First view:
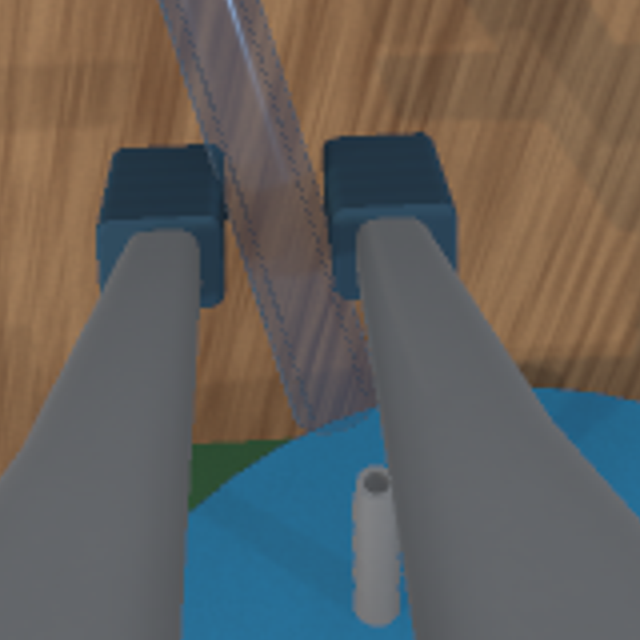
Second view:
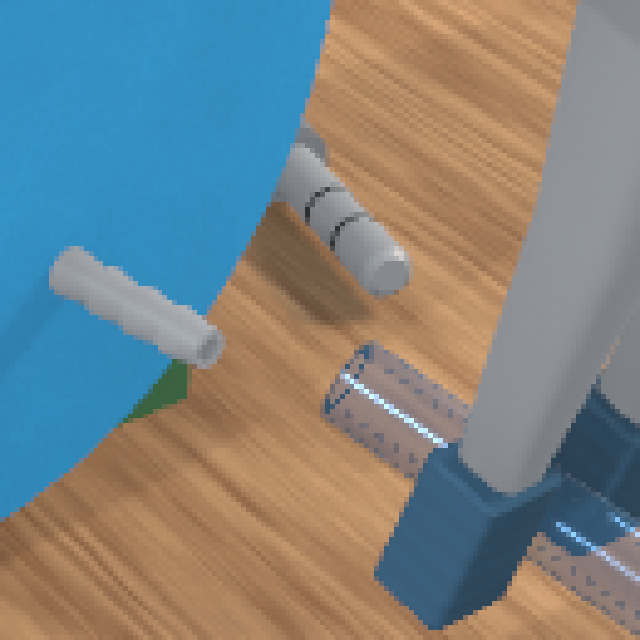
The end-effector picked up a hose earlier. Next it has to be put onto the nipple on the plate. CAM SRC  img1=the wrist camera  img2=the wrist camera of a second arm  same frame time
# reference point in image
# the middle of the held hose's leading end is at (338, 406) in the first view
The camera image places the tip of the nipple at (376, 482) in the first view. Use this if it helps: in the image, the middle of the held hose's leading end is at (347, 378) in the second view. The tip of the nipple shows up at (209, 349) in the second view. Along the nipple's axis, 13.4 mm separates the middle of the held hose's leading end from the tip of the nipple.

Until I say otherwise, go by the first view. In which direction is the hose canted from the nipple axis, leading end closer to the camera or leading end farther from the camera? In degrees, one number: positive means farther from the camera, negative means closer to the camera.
-16

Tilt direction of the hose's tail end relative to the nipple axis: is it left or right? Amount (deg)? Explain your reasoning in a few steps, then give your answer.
Leading end at (338, 406)
30 mm back along its center line: (243, 105)
If it were straight, that would be at (332, 147)
The difference has a component of 93.5 px left
At about 12.07 px/mm, that's 93.5 / 12.07 = 7.7 mm
Its tail end leans asin(7.7 / 30) = 15° that way, so its leading end points right
Final answer: 15° left

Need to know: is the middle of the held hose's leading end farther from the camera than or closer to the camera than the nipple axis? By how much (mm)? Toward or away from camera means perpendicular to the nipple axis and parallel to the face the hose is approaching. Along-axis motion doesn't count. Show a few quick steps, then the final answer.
The first view: leading end at (338, 406), nipple at (376, 482)
The second view: leading end at (347, 378), nipple at (209, 349)
Let g be the gap along the axis, d the offset away from the first view's camera, and s the offset to the right in the first view
s ≈ -3.5 mm
In the first view it looks 6.3 mm out along the axis: 0.6 g + 0.8 d + 0.02 s = 6.3
In the second view it looks -3.7 mm across the axis (down is positive): 0.85 d + 0.52 s = -3.7
Solving: g = 13.6 mm, d = -2.2 mm
Final answer: 2.2 mm closer
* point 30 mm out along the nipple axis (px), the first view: (376, 252)
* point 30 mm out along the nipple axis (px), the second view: (458, 488)
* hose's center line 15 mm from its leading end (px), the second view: (484, 473)
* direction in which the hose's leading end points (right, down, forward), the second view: [-0.79, -0.57, 0.24]
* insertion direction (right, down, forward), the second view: [-0.69, -0.43, 0.59]
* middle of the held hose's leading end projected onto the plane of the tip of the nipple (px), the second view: (239, 319)
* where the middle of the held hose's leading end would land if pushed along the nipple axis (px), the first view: (340, 502)
